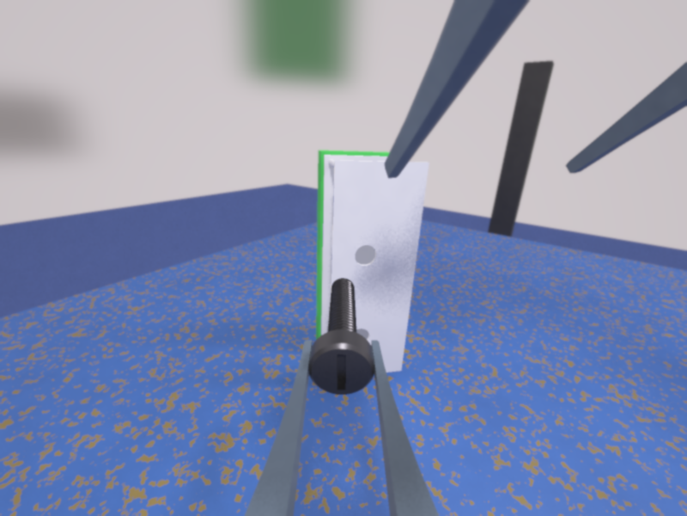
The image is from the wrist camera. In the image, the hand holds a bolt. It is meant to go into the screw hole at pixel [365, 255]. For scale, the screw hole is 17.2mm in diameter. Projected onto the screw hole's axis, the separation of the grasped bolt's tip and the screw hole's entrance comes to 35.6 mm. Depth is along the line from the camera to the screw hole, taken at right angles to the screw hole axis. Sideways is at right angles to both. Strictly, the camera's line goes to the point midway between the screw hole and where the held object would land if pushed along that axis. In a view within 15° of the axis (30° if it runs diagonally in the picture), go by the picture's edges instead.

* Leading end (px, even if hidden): [342, 287]
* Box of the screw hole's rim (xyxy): [354, 245, 376, 265]
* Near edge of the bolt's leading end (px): [337, 279]
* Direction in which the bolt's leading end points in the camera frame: [0.01, -0.42, 0.91]
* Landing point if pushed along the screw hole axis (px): [333, 266]
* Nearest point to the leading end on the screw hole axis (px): [379, 274]
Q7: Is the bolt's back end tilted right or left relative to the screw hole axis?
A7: Left
